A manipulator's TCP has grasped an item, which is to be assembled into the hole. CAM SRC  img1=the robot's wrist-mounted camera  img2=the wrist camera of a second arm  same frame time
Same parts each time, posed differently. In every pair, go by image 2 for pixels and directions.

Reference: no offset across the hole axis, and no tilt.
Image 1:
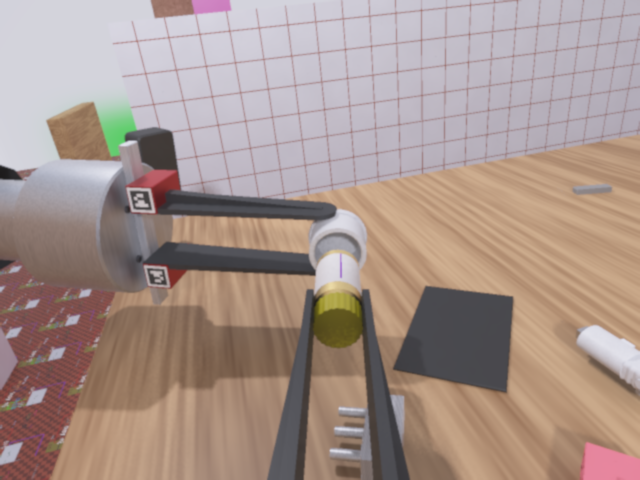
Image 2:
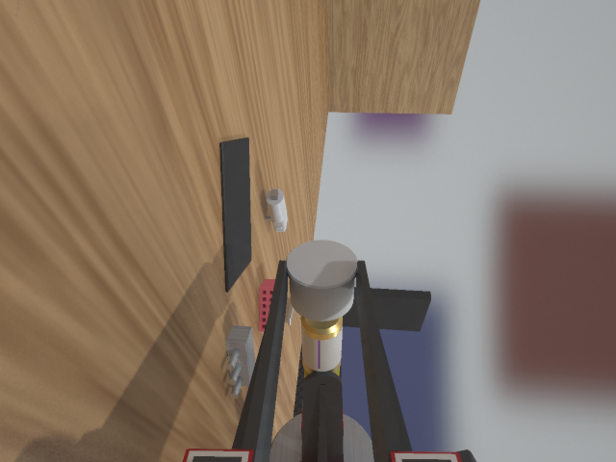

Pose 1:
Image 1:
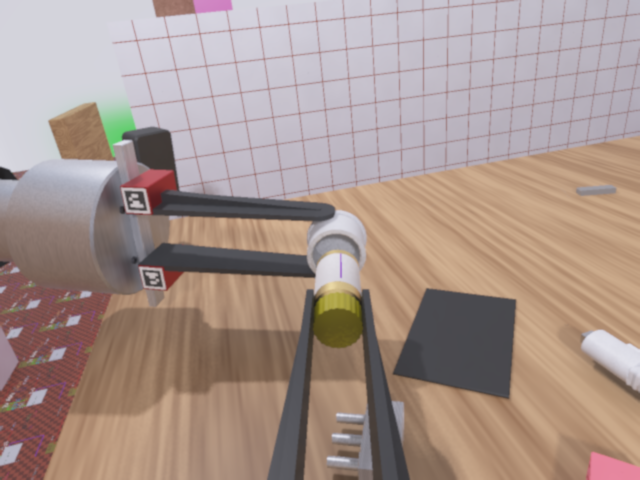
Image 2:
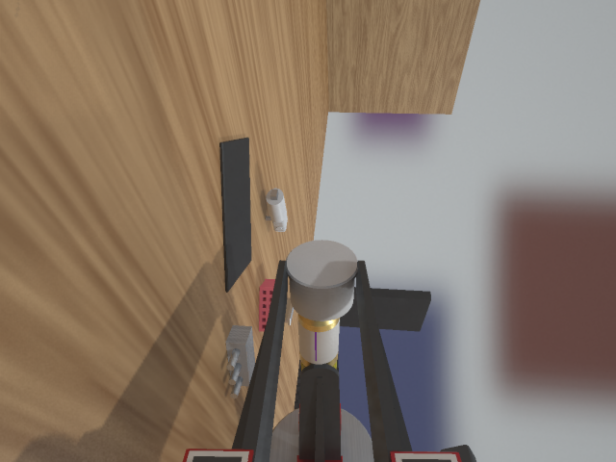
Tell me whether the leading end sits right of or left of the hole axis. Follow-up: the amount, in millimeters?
Left, 1.7 mm

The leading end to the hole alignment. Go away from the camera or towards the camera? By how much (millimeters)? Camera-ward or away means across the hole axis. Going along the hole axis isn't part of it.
Towards, 0.8 mm

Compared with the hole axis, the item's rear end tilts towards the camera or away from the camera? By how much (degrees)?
0°
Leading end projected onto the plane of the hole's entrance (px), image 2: (318, 295)
